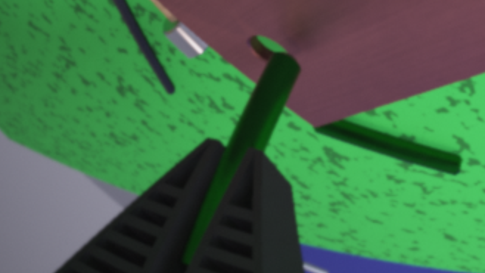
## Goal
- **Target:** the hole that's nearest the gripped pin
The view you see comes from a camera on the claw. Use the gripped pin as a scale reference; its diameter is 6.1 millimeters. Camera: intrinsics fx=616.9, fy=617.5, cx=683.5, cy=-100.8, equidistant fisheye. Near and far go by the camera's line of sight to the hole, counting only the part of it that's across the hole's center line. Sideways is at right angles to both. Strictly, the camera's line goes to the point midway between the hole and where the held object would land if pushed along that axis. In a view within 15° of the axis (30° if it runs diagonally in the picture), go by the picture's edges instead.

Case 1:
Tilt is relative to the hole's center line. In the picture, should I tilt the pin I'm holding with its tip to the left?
Yes
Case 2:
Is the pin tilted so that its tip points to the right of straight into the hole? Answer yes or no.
yes
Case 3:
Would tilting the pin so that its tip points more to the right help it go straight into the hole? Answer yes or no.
no
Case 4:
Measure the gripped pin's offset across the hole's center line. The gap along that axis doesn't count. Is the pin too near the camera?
Yes
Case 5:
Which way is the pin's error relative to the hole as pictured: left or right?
Right
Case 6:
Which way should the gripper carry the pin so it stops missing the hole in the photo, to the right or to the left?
It should carry it to the left.
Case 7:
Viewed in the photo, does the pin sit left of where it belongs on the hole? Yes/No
No
